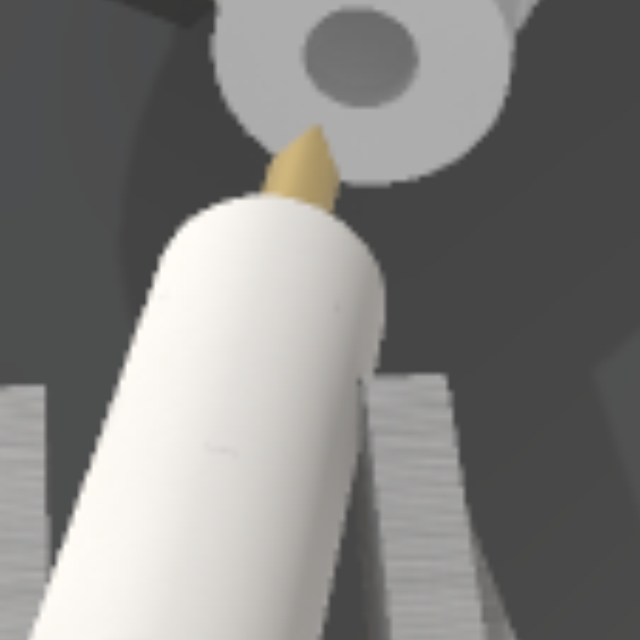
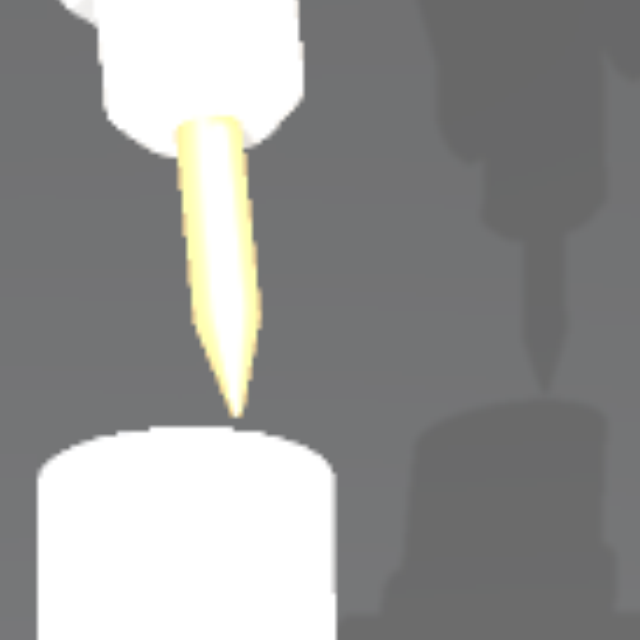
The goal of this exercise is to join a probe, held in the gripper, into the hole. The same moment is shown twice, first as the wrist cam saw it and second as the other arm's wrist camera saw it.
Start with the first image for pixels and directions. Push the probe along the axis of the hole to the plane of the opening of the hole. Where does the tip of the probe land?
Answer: (325, 90)

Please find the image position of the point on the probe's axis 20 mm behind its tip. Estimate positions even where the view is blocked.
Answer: (272, 293)

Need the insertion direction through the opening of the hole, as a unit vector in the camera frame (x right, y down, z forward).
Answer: [0.16, -0.66, 0.73]

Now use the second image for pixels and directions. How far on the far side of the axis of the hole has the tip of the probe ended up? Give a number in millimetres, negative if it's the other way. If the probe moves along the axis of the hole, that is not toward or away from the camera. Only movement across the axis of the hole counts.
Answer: 0.2

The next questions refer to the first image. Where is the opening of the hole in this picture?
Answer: (360, 58)

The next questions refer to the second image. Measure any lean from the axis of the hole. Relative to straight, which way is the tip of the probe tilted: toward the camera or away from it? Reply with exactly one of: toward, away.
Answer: away

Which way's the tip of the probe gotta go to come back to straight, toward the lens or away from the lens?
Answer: Toward

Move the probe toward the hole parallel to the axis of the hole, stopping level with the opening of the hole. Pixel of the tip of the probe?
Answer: (237, 482)

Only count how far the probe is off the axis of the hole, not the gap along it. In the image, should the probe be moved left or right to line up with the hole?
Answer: Left

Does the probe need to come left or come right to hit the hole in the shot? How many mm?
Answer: Left, 3.3 mm

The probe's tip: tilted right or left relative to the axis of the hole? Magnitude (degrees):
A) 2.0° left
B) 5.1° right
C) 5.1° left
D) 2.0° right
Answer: B

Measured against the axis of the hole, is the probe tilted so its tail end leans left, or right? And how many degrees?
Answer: 5.1° left

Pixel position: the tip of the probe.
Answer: (237, 415)

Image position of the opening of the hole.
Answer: (185, 482)

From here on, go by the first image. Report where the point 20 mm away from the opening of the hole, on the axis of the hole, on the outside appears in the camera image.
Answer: (319, 249)

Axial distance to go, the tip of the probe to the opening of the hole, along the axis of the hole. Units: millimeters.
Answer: 4.4 mm

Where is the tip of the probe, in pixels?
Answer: (316, 129)

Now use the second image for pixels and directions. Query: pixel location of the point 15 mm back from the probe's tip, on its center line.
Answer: (213, 185)

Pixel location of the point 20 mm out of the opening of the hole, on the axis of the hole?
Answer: (183, 183)
